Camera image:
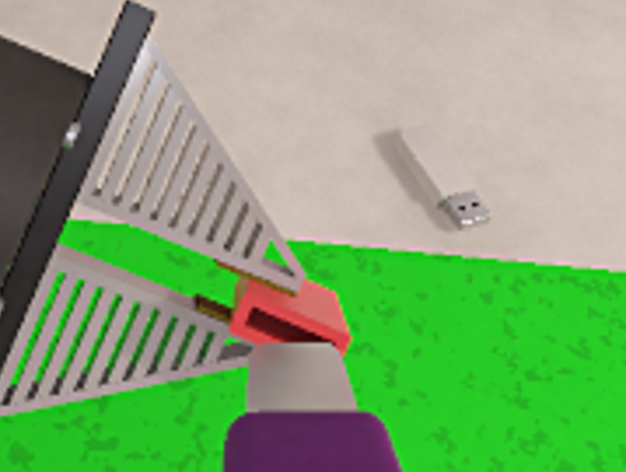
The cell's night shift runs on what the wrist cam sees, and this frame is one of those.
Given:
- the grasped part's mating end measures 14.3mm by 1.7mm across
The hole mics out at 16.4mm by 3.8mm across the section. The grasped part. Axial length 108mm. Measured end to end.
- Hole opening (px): (290, 334)
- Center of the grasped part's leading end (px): (292, 345)
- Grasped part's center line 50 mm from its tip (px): (306, 449)
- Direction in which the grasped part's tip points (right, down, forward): [0.00, -0.05, 1.00]
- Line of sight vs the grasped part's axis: 14.0°
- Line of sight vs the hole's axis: 13.1°
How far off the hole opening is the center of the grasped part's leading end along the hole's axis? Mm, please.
Unclear when looking along the axis: about 7 to 28 mm. A side view would settle it.
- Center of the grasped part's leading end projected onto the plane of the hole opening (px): (290, 321)
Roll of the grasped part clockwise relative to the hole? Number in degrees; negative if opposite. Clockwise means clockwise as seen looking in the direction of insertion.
-24.7
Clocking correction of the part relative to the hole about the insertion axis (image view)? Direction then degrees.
CW 24.7 deg
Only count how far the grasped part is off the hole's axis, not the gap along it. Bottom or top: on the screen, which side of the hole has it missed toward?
top
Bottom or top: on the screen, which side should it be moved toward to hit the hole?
bottom
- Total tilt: 0.3°
